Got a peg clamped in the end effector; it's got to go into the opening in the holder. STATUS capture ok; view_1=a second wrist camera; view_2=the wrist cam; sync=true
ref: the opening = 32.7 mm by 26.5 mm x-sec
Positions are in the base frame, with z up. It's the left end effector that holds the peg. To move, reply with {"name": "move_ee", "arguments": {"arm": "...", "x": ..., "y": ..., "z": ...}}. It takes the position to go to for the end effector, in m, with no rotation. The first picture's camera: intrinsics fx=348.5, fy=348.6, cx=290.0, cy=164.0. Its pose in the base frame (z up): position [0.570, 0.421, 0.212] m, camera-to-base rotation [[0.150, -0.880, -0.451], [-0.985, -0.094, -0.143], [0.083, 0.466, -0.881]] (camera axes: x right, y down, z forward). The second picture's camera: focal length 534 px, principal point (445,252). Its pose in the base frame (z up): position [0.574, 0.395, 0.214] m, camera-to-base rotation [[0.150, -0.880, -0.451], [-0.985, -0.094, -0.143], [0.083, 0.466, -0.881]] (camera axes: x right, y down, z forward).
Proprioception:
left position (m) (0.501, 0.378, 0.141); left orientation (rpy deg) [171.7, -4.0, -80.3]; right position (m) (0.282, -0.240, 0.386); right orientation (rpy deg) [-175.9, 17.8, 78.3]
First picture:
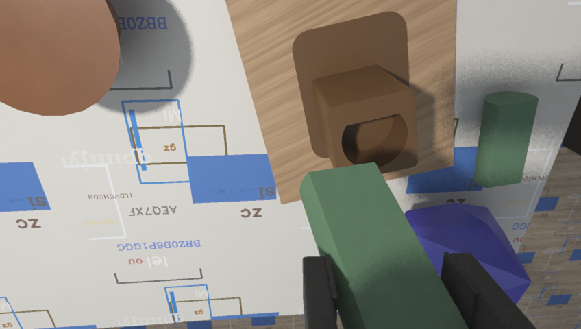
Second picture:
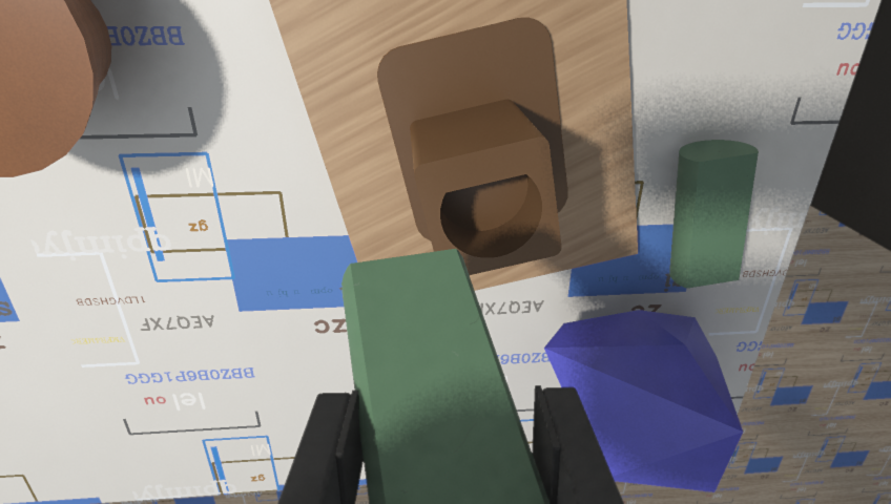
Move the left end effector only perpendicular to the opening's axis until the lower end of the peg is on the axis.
{"name": "move_ee", "arguments": {"arm": "left", "x": 0.500, "y": 0.350, "z": 0.141}}
